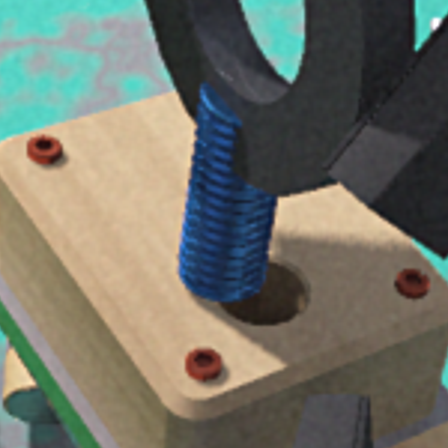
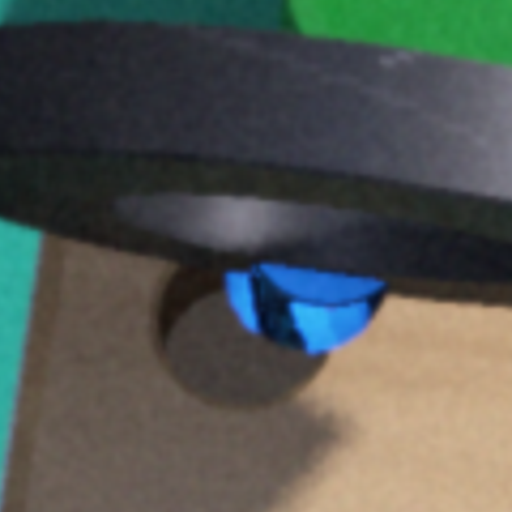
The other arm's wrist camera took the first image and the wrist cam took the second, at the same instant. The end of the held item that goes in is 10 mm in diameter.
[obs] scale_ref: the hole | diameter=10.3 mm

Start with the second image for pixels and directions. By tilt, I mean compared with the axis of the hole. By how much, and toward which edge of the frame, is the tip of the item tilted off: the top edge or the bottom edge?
4° toward the top edge
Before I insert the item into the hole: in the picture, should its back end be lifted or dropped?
Lifted
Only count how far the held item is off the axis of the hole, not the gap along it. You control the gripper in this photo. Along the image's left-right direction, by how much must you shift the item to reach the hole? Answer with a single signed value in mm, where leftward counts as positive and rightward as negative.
+4 mm
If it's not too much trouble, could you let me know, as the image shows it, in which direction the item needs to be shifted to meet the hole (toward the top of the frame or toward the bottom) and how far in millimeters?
Toward the bottom of the frame, 3 mm
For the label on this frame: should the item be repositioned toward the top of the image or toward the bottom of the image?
Bottom
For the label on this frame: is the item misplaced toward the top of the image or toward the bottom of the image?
Top
